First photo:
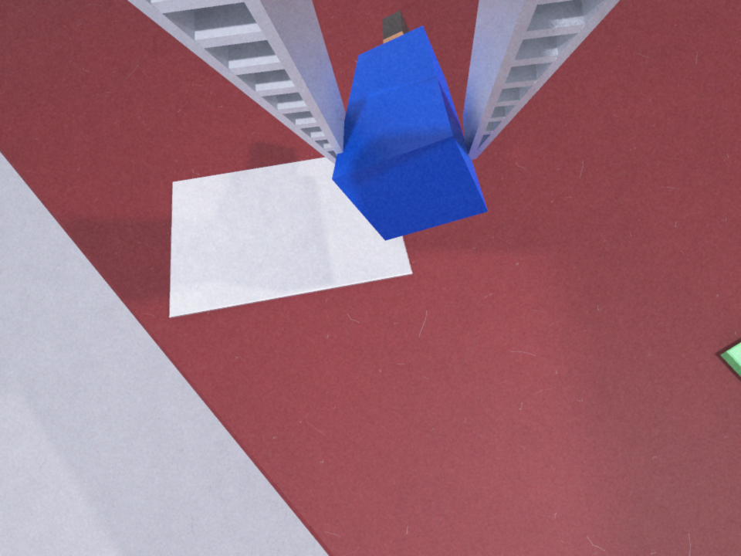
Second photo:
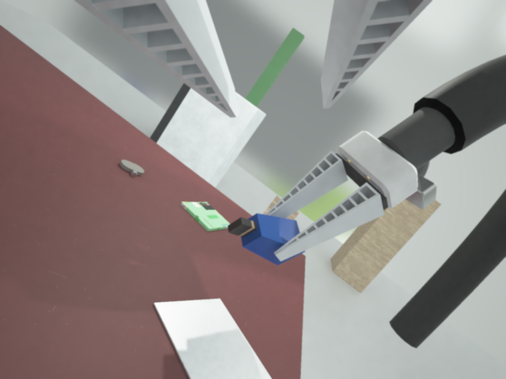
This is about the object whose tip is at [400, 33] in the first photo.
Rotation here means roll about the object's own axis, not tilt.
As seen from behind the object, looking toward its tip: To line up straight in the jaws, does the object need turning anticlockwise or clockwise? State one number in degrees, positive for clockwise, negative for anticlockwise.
19
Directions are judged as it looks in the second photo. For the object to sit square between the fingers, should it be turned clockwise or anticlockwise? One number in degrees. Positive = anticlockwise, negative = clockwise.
19
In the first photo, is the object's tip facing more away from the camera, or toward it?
away
